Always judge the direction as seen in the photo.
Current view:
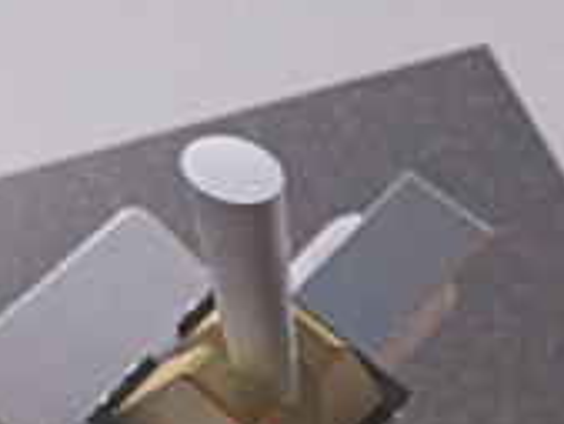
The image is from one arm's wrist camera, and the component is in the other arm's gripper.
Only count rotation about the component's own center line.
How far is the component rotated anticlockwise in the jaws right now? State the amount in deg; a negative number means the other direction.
14.3
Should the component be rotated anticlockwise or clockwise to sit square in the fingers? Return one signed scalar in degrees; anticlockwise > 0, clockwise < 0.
-14.3
